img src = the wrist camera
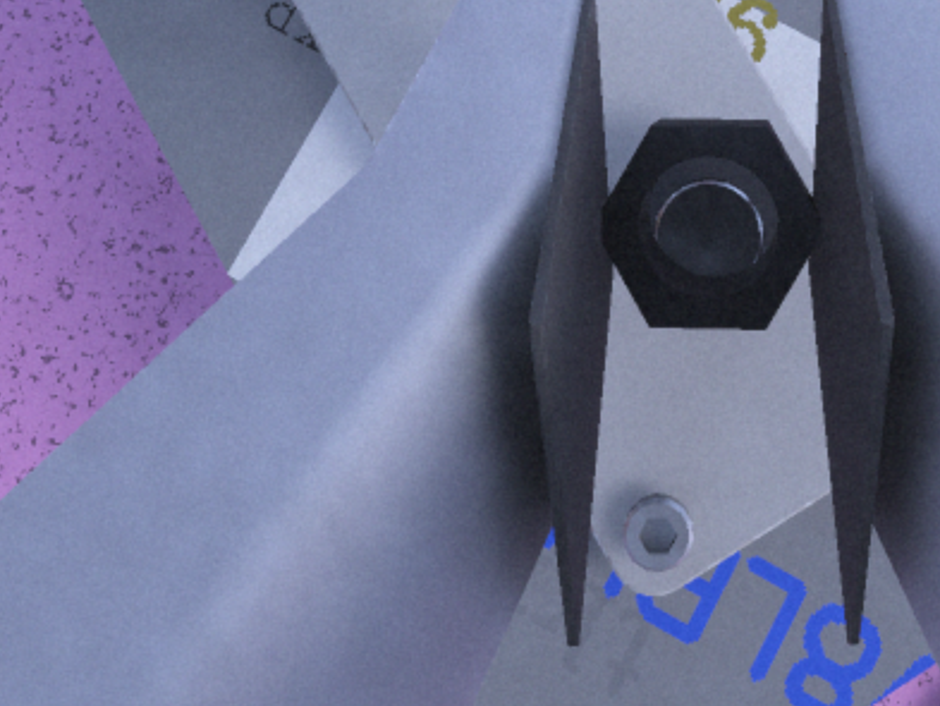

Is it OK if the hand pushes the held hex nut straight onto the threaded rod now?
No. Swing the held hex nut's rear end 3.2 degrees right and 7.7 degrees up in the image, pivoting on its leading end. Shift the held hex nut 2 mm down in the image. Then slide it straight on.
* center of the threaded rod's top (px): [708, 235]
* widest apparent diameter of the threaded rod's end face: 110 px
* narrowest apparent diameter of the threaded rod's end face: 108 px
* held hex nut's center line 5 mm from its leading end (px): [709, 222]
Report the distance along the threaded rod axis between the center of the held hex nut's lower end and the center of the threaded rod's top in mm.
Unclear when looking along the axis: roughly 0 to 11 mm. A side view would settle it.
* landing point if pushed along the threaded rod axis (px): [713, 211]
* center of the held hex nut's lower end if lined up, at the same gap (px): [708, 236]
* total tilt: 8.3 degrees
